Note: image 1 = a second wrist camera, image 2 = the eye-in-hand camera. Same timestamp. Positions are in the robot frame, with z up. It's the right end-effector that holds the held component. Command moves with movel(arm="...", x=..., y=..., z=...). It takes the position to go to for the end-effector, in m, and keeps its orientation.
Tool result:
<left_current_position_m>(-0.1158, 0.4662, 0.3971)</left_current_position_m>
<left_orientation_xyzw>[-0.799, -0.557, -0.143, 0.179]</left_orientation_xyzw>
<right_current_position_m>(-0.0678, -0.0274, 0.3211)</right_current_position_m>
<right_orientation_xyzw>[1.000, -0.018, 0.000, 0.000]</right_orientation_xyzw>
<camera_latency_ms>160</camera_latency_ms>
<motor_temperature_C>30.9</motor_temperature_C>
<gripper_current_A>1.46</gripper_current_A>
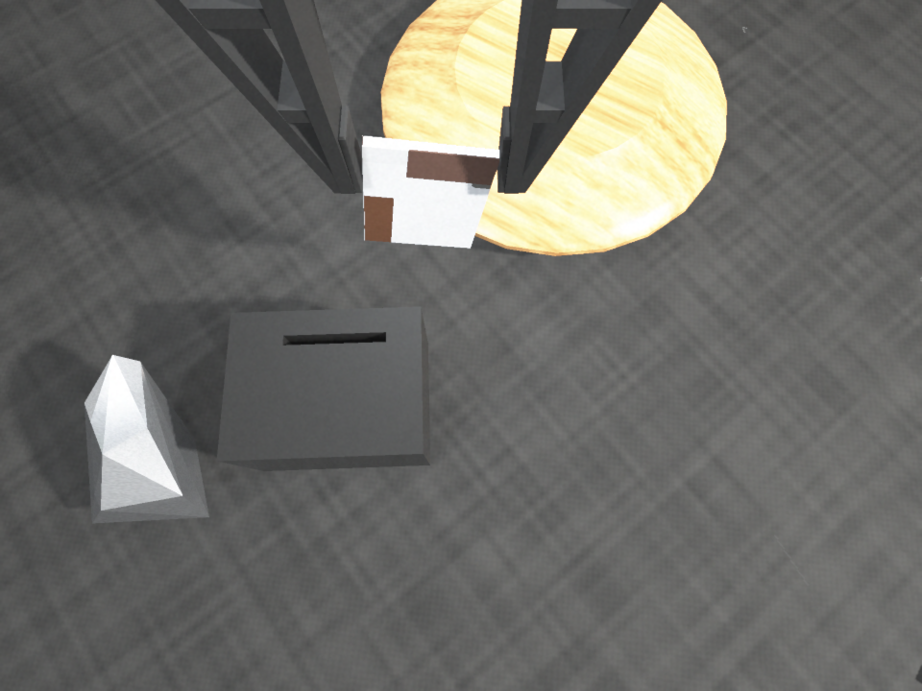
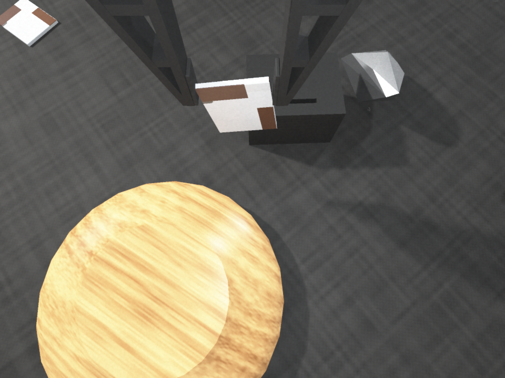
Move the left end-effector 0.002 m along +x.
movel(arm="left", x=-0.1138, y=0.4662, z=0.3971)
